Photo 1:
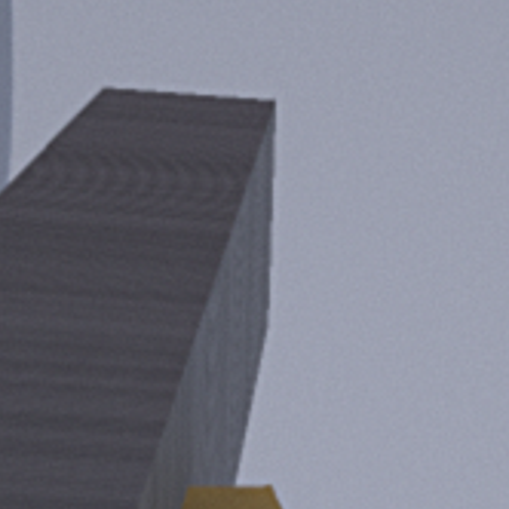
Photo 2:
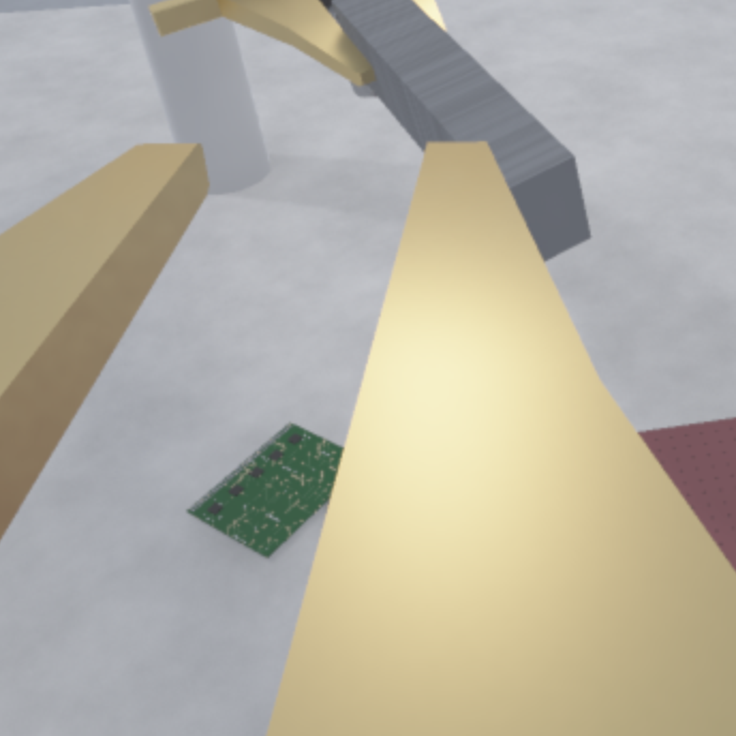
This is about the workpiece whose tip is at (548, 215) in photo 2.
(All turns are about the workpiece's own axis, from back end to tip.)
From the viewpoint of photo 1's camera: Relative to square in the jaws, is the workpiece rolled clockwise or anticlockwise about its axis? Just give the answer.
clockwise
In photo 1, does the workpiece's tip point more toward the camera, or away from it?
away
